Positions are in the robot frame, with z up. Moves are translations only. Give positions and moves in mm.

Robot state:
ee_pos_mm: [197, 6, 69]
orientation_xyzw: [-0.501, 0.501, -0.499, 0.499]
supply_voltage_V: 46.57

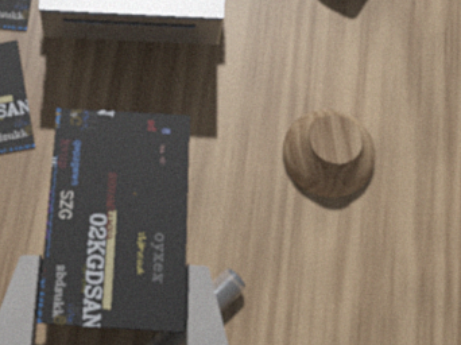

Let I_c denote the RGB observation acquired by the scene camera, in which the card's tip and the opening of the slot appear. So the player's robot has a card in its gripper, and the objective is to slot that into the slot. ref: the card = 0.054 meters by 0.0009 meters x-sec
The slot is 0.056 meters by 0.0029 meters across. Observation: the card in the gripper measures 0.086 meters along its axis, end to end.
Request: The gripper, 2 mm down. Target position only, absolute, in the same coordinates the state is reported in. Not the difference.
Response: [197, 6, 67]
